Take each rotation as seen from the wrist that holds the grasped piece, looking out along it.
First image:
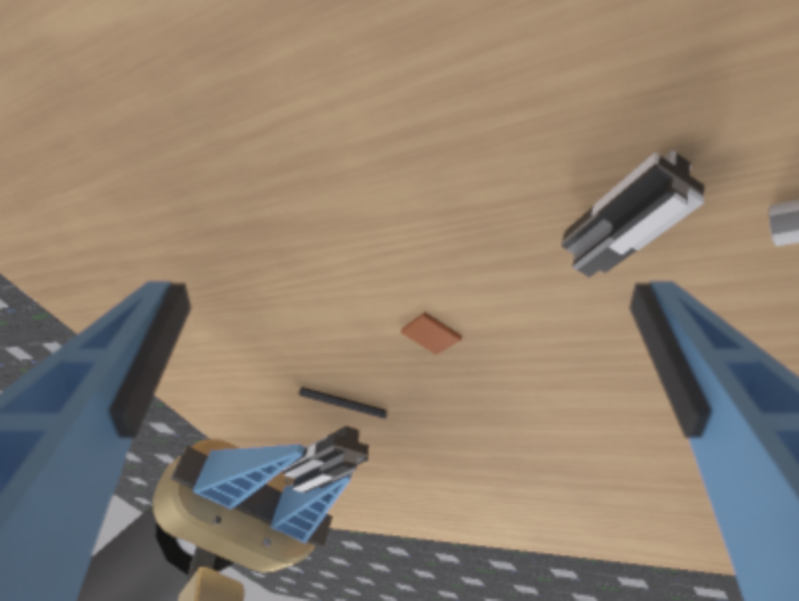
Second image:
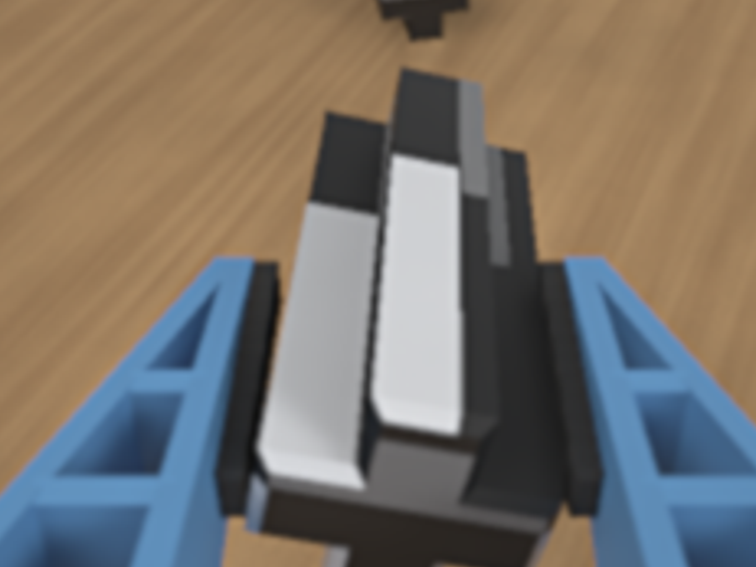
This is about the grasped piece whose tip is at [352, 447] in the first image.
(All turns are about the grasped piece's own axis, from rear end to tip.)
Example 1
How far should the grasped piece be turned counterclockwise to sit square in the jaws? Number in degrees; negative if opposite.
12
